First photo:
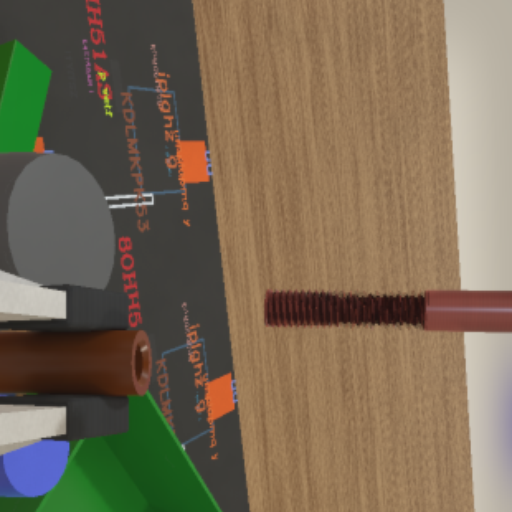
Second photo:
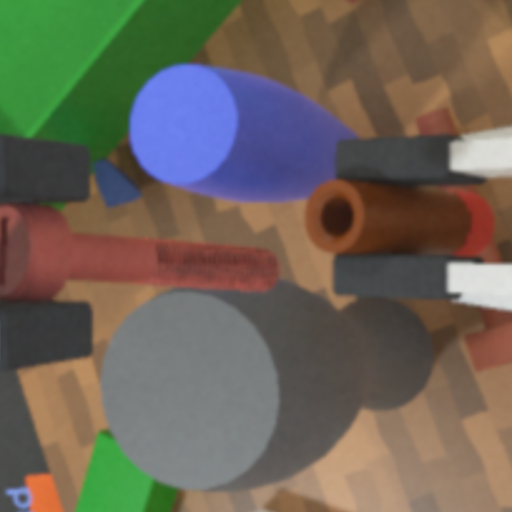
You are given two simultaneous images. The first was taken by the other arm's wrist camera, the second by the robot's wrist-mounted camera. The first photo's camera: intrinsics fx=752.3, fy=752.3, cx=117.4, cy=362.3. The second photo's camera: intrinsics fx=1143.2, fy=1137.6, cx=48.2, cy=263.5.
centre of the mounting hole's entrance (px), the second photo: [333, 216]
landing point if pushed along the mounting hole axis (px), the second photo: [365, 271]
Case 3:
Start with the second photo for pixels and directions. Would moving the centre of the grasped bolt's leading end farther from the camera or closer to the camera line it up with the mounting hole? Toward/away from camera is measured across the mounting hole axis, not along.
farther
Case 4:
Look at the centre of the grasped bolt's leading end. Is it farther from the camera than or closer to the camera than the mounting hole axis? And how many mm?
closer, 6.3 mm
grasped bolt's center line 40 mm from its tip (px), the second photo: [26, 252]
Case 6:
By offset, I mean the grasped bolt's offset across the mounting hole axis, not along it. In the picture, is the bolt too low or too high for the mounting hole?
It's too low in the picture.
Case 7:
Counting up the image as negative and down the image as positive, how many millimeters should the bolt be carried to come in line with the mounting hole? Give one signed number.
-8.1 mm
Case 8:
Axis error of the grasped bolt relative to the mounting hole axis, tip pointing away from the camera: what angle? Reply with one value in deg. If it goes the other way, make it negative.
0
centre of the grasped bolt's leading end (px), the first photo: [266, 308]
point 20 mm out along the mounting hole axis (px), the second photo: [241, 210]
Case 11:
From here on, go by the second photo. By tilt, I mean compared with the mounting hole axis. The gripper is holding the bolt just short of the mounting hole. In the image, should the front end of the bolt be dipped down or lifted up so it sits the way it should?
up
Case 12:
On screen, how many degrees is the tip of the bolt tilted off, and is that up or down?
2°, down
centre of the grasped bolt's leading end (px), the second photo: [264, 270]
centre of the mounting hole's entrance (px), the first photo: [142, 362]
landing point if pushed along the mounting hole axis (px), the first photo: [130, 311]
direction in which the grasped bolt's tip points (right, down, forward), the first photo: [-0.94, -0.04, 0.33]
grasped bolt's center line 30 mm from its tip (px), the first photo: [484, 311]
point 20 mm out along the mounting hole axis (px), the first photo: [260, 362]
